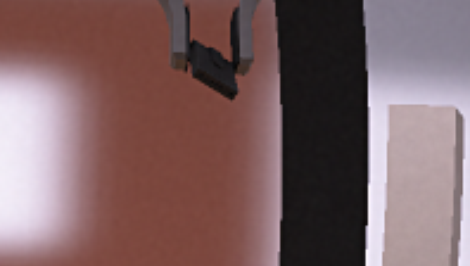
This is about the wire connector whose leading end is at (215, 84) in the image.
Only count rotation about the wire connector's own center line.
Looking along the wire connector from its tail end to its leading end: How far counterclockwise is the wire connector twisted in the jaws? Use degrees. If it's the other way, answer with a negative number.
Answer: 30.1
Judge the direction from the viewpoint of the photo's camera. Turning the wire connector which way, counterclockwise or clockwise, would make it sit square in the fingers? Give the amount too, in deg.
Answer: Counterclockwise, 30.1 degrees
